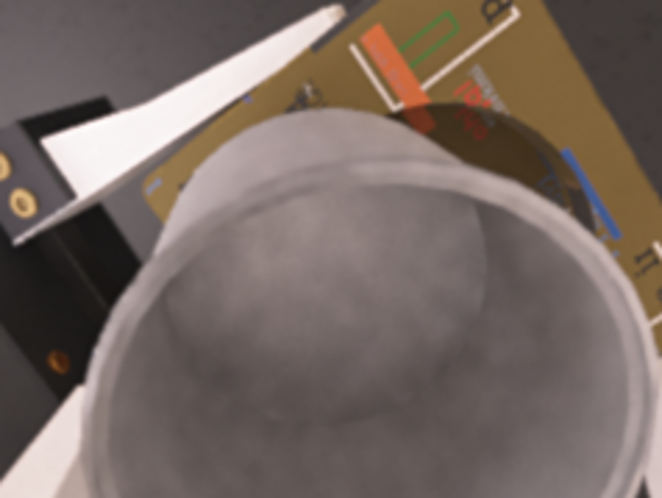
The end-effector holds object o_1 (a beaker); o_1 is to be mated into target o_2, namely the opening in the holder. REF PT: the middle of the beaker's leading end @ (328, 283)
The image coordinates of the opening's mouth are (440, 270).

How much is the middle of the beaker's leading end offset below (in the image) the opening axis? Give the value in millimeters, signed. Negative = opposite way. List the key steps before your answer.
Leading end at (328, 283), opening at (440, 270)
Gap along the axis ≈ 15.4 mm
Pushed straight in, it lands at (331, 267)
Its miss has a component of 2.2 px toward the top of the picture
Scale that way ≈ 5.64 px/mm
Offset = 2.2 / 5.64 = 0.4 mm
Answer: -0.4
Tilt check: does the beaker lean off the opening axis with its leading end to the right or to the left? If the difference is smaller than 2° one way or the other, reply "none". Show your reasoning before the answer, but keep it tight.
Leading end at (328, 283)
50 mm back along its center line: (375, 443)
If it were straight, that would be at (310, 371)
The difference has a component of 64.7 px to the right
At about 9.33 px/mm, that's 64.7 / 9.33 = 6.9 mm
Its back end leans asin(6.9 / 50) = 8° that way, so its leading end points to the left
Answer: left
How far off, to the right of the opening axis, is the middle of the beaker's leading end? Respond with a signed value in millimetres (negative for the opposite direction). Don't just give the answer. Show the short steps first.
Leading end at (328, 283), opening at (440, 270)
Gap along the axis ≈ 15.4 mm
Pushed straight in, it lands at (331, 267)
Its miss has a component of 108.4 px to the left
Scale that way ≈ 5.63 px/mm
Offset = 108.4 / 5.63 = 19.3 mm
Answer: -19.3
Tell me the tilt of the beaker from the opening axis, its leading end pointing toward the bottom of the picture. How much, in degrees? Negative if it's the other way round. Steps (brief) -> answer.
Leading end at (328, 283)
50 mm back along its center line: (375, 443)
If it were straight, that would be at (310, 371)
The difference has a component of 75.3 px toward the bottom of the picture
At about 8.83 px/mm, that's 75.3 / 8.83 = 8.5 mm
Its back end leans asin(8.5 / 50) = 10° that way, so its leading end points toward the top of the picture
Answer: -10
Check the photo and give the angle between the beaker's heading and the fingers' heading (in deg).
13°
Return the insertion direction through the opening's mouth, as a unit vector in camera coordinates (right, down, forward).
[0.02, -0.34, 0.94]
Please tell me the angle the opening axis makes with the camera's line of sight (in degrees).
11°
